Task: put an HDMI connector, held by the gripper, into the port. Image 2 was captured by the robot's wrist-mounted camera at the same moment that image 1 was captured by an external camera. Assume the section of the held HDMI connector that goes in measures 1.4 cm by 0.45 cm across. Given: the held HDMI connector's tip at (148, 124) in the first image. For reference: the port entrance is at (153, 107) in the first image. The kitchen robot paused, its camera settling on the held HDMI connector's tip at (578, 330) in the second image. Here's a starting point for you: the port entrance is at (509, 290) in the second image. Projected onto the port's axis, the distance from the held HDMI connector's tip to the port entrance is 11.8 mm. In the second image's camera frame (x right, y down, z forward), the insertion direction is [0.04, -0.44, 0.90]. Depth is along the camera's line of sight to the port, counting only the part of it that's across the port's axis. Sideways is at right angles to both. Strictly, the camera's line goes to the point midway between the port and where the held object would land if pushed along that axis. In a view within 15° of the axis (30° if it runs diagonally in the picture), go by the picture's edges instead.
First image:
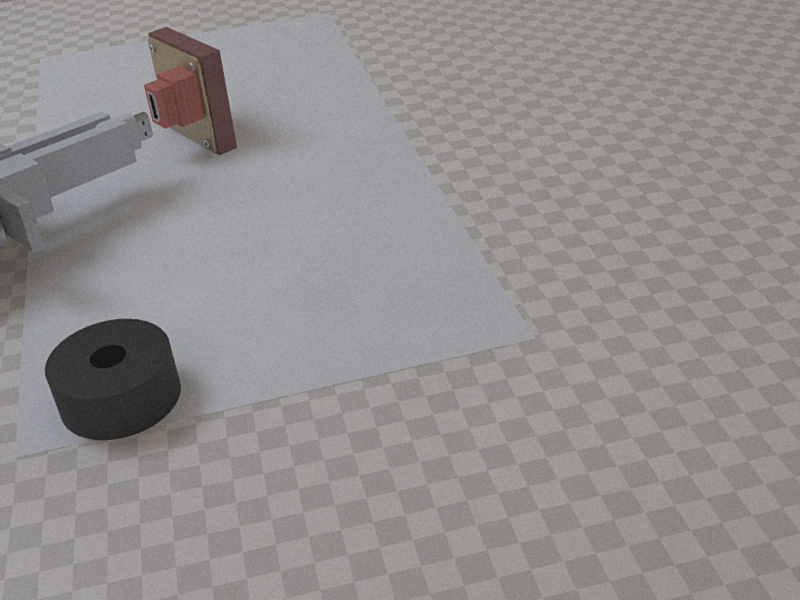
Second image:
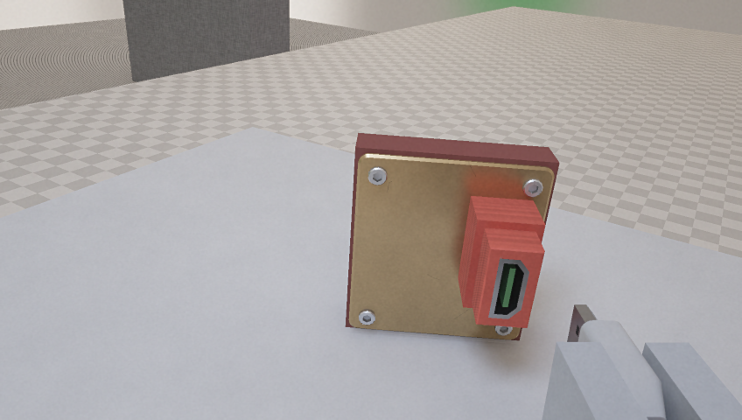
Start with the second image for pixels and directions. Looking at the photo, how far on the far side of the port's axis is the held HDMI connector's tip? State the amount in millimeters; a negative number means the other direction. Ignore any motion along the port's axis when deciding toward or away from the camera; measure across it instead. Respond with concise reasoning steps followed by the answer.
The second image: tip at (578, 330), port at (509, 290)
The first image: tip at (148, 124), port at (153, 107)
Let g be the gap along the axis, d the offset away from the second image's camera, and s the offset to the right in the second image
s ≈ 11.3 mm
In the second image it looks 12.5 mm out along the axis: 0.58 g + 0.81 d - 0.06 s = 12.5
In the first image it looks 6.1 mm out along the axis: 0.92 g - 0.01 d - 0.4 s = 6.1
Solving: g = 11.6 mm, d = 7.9 mm
Answer: 7.9
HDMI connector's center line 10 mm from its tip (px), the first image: (132, 131)
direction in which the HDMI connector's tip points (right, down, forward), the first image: [0.69, -0.44, 0.57]
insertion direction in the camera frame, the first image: [0.73, -0.44, 0.52]
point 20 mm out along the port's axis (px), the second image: (526, 343)
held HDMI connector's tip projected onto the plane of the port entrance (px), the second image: (564, 299)
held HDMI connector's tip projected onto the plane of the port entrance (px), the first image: (167, 117)

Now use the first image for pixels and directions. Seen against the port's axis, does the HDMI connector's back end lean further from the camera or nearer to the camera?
nearer

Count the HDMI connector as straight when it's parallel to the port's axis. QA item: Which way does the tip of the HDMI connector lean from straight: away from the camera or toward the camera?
The tip leans 4° away from the camera.
